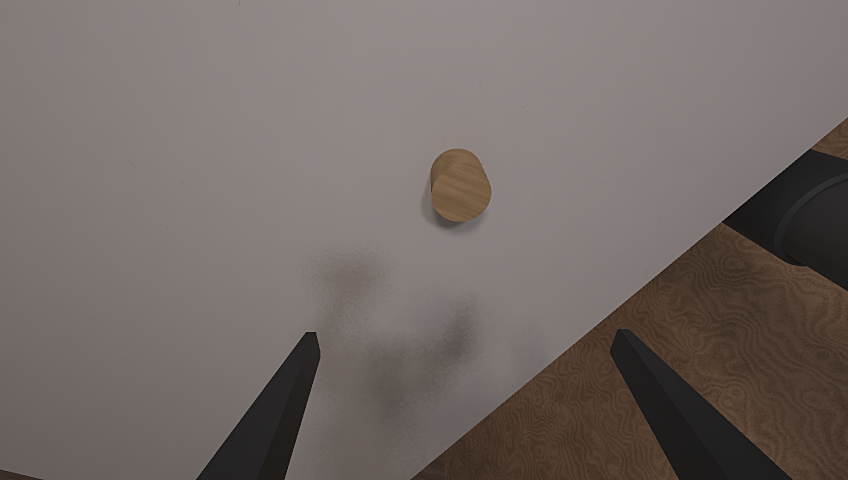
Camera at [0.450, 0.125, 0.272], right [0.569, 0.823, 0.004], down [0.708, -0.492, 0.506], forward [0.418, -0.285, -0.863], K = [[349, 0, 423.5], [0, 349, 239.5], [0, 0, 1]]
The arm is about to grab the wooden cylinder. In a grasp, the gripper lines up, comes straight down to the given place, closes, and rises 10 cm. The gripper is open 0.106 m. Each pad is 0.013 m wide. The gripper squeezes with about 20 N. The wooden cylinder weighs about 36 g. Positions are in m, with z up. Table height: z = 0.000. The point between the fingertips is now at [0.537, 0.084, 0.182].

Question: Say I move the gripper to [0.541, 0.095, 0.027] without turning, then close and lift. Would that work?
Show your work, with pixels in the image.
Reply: Open fingertips: [387, 180] and [531, 178]
Their height above the table: 0.027 m
Way in: clear.
The fingers overlap it by 0.016 m from their tips.
Width at the pads: 0.042 m
Once gripped, the pads press on it head-on.
Weight: about 36 g
Center of mass: [458, 183], 0.006 m horizontally from the middle of where it's gripped
The pads can hold that.
Answer: Yes

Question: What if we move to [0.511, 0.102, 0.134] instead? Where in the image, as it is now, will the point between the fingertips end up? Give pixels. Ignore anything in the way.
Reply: [457, 205]

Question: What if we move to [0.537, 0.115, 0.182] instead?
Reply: [544, 303]

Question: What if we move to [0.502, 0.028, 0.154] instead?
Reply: [306, 298]

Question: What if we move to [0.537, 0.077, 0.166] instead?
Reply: [447, 318]

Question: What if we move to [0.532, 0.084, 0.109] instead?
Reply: [446, 232]

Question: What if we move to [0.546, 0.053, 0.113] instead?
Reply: [414, 280]

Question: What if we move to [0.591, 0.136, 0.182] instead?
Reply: [655, 368]
